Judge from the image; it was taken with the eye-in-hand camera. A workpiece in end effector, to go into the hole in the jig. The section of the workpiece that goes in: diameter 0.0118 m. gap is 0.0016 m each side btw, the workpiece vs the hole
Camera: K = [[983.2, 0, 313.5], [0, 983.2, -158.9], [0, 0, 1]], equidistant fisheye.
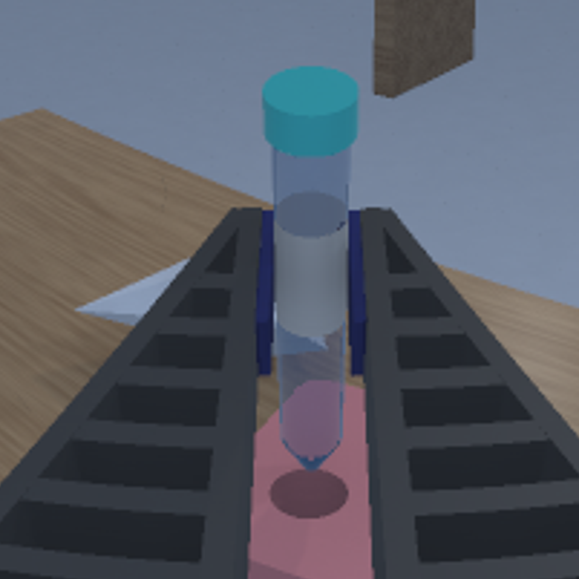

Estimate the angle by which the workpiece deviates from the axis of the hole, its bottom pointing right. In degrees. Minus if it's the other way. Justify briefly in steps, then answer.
Bottom at [311, 465]
50 mm back along its center line: [311, 290]
If it were straight, that would be at [310, 257]
The difference has a component of 0.1 px right
At about 5.87 px/mm, that's 0.1 / 5.87 = 0.0 mm
Its top leans asin(0.0 / 50) = 0° that way
So: 0
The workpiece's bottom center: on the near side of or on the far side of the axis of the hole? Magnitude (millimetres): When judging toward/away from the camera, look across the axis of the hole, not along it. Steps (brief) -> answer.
Bottom at [311, 465], hole at [309, 493]
Gap along the axis ≈ 0.4 mm
Pushed straight in, it lands at [311, 467]
Its miss has a component of 25.9 px to the far side
Scale that way ≈ 3.26 px/mm
Offset = 25.9 / 3.26 = 7.9 mm
So: Far side, 7.9 mm
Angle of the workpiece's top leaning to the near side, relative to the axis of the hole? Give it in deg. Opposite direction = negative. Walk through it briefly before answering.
If it were straight, the workpiece would be seen about 48° from end-on
It's seen about 37° from end-on
Its top leans 48 - 37 = 11° to the near side, so its bottom points to the far side
So: 11
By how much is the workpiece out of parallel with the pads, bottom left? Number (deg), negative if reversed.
0
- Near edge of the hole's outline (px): [309, 518]
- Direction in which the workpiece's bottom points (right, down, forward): [0.00, 0.96, 0.29]
